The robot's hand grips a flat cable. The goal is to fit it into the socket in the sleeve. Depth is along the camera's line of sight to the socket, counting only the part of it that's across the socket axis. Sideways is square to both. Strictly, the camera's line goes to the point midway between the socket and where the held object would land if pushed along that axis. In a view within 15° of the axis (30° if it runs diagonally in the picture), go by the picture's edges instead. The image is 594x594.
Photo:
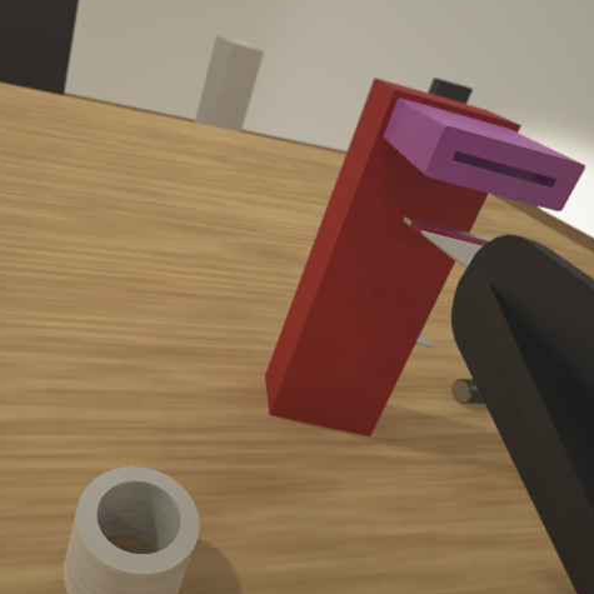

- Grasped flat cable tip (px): [451, 230]
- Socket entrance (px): [505, 170]
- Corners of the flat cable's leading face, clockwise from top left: [404, 216], [497, 240], [496, 244], [403, 220]
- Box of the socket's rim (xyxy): [452, 151, 557, 188]
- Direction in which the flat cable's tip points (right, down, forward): [-0.06, -0.33, 0.94]
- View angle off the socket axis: 31°
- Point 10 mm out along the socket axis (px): [526, 183]
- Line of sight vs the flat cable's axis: 31°
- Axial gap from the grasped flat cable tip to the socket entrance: 2.3 mm
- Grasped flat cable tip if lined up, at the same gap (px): [509, 173]
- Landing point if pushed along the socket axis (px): [447, 226]
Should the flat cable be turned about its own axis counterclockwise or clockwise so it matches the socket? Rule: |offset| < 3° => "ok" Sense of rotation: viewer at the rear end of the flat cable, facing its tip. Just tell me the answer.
ok
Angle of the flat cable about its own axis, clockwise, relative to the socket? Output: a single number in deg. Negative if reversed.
0
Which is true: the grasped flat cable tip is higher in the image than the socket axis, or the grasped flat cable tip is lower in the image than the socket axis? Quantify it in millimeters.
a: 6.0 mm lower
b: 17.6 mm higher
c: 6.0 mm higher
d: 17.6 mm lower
d
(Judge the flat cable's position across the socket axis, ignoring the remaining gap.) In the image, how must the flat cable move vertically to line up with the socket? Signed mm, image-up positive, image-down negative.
+17.6 mm
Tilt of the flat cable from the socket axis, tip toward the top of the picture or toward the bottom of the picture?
Down
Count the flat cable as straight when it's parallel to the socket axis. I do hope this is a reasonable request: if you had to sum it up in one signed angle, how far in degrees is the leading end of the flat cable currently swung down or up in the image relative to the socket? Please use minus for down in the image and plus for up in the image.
-6°
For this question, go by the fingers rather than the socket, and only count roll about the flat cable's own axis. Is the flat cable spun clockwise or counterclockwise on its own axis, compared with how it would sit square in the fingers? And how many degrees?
Counterclockwise, 3°
